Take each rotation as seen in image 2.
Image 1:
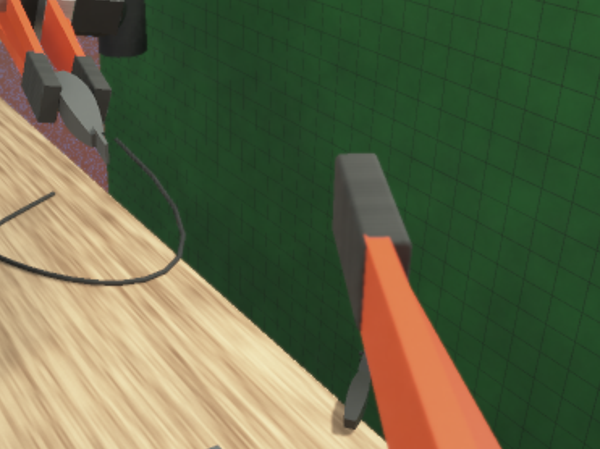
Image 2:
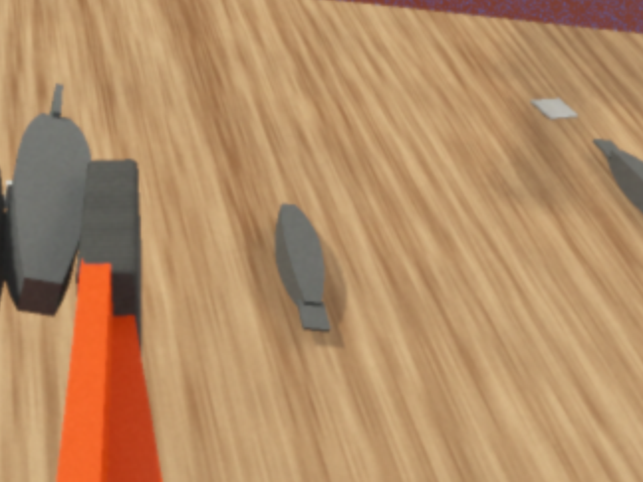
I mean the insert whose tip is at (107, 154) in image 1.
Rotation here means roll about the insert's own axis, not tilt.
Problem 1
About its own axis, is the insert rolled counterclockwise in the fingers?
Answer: No
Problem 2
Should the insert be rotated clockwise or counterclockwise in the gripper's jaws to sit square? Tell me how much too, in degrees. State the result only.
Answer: 15° counterclockwise
